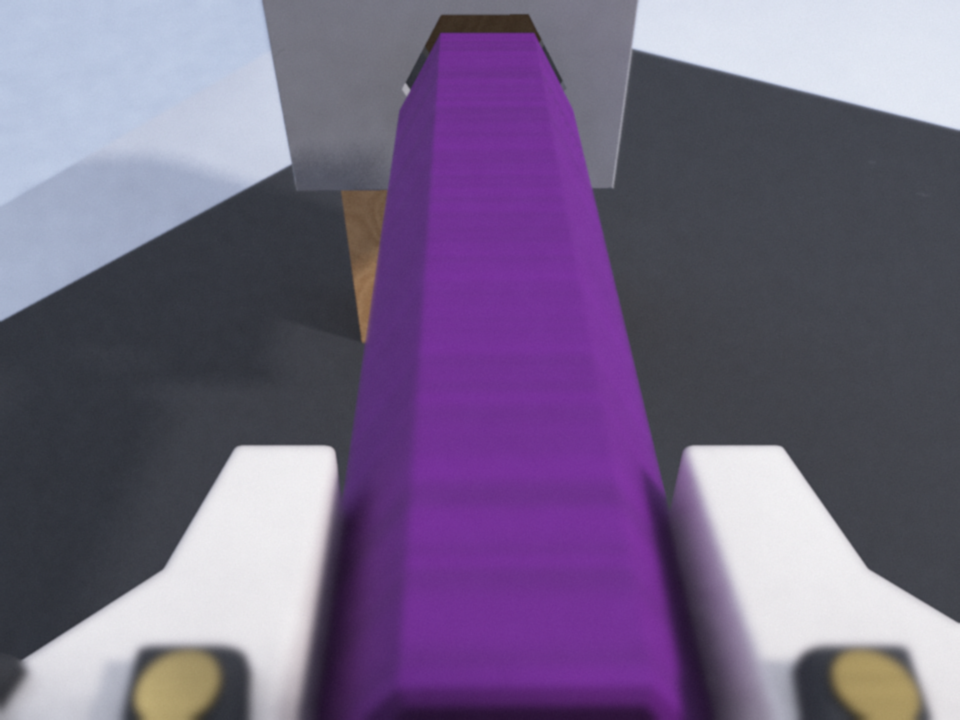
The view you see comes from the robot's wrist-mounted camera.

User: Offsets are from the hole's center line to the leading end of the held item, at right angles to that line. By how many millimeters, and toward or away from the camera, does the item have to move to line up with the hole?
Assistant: 1 mm away from the camera.
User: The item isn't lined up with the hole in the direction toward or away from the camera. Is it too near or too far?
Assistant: Too near
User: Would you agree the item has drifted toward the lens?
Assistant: Yes
